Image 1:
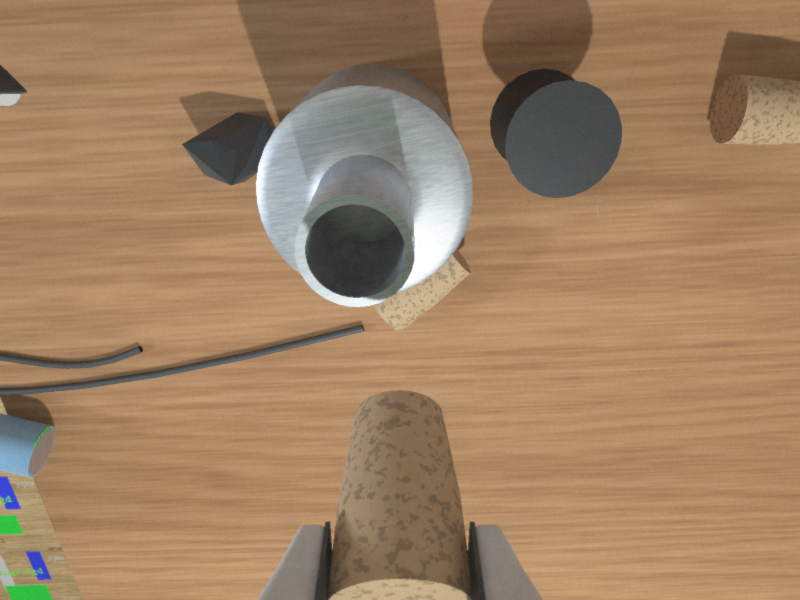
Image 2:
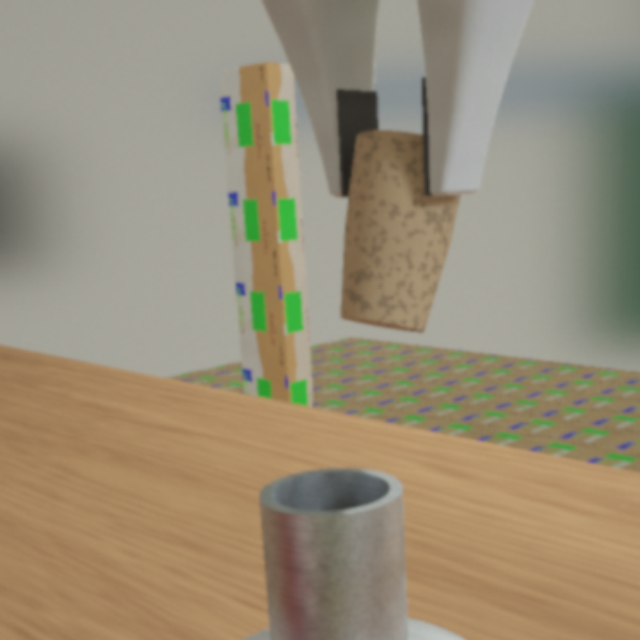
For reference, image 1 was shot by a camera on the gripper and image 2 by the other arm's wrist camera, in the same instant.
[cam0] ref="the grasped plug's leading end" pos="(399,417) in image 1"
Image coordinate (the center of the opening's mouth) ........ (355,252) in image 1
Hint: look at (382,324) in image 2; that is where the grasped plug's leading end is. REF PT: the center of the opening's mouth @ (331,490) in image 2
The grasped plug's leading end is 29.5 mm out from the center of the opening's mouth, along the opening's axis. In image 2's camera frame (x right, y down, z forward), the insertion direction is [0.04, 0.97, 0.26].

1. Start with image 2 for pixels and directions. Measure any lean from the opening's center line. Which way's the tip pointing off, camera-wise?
Toward the camera.
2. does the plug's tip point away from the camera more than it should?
no
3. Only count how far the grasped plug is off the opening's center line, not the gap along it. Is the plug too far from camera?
Yes
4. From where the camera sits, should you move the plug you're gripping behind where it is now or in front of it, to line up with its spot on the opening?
In front
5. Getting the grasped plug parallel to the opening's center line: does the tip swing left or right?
right
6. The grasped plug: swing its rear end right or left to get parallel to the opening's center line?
left
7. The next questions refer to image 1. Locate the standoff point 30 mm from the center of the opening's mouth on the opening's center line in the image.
(345,308)
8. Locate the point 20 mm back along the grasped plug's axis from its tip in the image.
(399,501)
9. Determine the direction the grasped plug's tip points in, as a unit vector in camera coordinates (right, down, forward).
[0.00, -0.69, 0.73]
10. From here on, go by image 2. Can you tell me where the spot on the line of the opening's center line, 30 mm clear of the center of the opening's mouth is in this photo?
(322,346)
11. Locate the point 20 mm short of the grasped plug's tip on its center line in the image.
(397,236)
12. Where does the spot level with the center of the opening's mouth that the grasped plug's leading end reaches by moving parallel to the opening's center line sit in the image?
(387,450)
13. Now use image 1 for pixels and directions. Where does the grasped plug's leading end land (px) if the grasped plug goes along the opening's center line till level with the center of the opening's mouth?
(399,348)
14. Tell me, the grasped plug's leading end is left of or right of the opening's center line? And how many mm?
12.9 mm right
